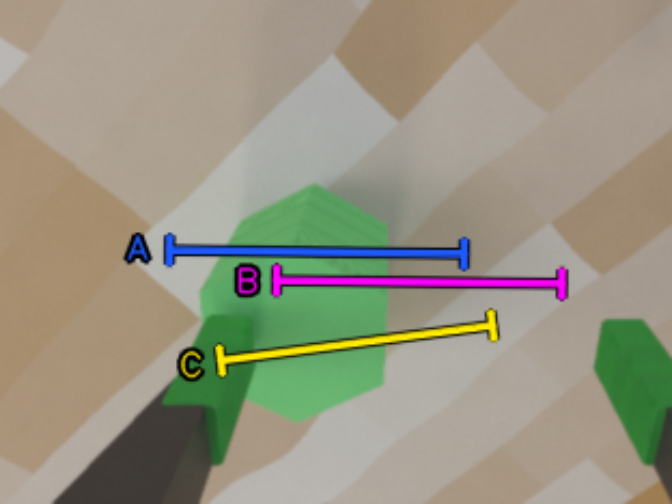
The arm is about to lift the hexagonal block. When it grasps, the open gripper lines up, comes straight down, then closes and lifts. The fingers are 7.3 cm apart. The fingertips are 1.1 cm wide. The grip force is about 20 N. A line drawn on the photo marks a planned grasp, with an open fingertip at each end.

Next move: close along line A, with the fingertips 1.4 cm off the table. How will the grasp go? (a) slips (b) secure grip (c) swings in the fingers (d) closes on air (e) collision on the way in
b
